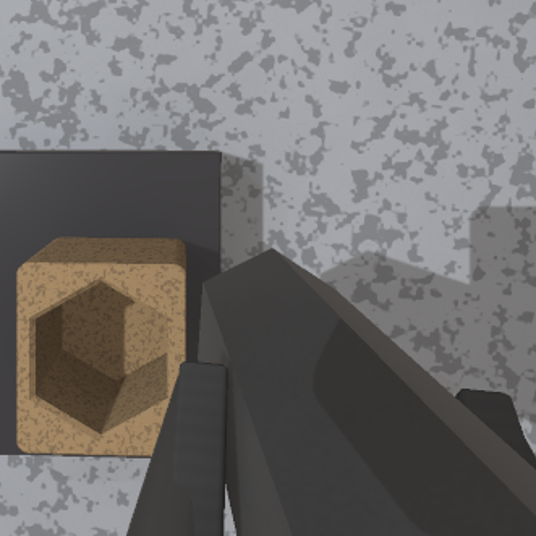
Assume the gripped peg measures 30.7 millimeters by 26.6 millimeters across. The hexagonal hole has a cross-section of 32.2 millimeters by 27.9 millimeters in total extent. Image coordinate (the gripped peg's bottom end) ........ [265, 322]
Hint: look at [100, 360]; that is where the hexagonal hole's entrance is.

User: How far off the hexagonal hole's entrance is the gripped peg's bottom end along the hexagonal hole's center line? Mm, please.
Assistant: 2 mm
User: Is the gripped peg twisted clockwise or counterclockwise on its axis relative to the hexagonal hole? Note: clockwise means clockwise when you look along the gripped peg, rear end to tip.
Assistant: clockwise
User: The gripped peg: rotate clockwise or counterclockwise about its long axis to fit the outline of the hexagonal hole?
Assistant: counterclockwise
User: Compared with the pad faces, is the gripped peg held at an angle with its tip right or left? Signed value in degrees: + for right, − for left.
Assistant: -7
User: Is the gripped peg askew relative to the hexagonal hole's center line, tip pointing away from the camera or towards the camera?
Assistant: towards
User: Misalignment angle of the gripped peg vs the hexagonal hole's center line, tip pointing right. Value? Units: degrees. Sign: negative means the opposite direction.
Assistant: -4
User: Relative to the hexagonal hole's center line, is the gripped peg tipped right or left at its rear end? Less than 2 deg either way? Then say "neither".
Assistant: right
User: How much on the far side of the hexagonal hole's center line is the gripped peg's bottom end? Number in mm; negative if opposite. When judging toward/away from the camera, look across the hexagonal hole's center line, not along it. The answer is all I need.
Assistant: -9
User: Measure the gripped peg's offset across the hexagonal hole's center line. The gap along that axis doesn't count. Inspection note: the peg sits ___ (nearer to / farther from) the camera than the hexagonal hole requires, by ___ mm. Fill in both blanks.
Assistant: Nearer to, 9 mm
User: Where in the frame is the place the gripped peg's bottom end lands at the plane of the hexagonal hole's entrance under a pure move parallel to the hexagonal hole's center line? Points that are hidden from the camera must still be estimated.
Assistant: [264, 318]
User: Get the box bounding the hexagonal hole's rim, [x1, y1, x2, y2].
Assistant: [34, 287, 167, 432]
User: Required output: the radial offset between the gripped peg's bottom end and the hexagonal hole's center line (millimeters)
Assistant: 35
